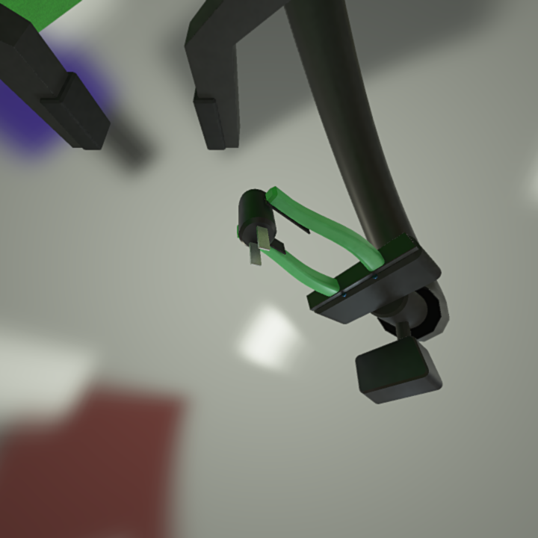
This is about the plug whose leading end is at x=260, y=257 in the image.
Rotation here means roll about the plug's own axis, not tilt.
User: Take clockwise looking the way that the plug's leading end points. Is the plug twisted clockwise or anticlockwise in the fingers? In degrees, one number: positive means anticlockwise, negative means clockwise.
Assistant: -18
